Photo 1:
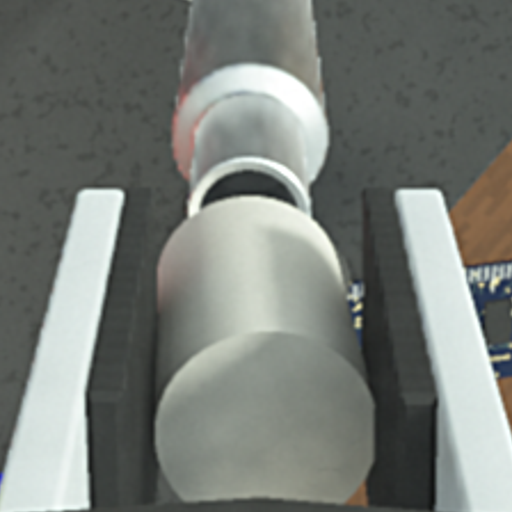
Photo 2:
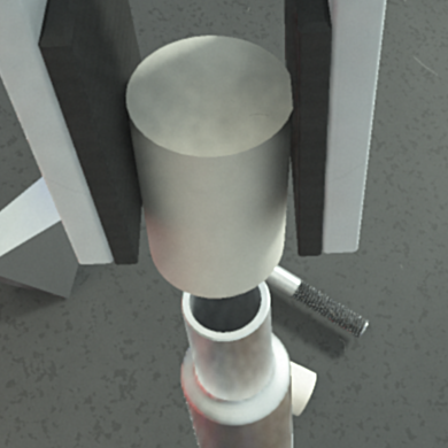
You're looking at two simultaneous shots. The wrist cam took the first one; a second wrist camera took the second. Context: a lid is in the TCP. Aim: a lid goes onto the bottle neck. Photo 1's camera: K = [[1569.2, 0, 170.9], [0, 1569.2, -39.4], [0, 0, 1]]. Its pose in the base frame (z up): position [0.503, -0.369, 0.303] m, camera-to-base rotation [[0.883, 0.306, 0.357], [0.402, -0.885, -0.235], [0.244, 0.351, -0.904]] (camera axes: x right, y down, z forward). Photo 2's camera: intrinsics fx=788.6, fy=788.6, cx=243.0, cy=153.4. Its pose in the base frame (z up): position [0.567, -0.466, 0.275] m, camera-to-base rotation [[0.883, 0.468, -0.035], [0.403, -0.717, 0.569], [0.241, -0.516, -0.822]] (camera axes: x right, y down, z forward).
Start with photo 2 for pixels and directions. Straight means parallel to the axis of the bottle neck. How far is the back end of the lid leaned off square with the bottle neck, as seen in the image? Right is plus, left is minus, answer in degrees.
3°

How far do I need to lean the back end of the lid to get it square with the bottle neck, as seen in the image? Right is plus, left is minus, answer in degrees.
-3°
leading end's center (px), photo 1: (248, 281)
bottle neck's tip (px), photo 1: (248, 217)
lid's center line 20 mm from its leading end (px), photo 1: (262, 398)
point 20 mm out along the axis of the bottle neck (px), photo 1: (247, 312)
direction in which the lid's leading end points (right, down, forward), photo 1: [-0.01, -0.23, 0.97]
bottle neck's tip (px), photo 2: (225, 299)
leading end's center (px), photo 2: (216, 240)
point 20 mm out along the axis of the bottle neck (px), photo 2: (212, 211)
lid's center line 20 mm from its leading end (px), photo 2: (212, 127)
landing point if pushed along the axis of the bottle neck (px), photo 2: (225, 299)
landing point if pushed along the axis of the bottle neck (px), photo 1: (248, 217)

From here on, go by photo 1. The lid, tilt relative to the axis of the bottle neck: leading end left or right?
left

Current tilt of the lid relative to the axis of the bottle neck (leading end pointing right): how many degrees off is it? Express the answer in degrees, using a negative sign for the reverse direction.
-3
